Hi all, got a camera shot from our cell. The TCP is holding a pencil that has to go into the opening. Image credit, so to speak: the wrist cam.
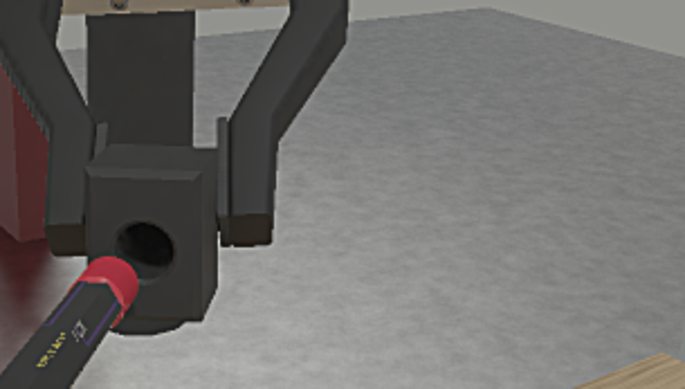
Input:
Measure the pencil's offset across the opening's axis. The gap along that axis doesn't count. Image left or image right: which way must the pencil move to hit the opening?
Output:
Image right
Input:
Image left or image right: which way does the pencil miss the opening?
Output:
Image left
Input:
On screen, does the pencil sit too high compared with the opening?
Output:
No
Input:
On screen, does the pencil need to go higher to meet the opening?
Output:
Yes
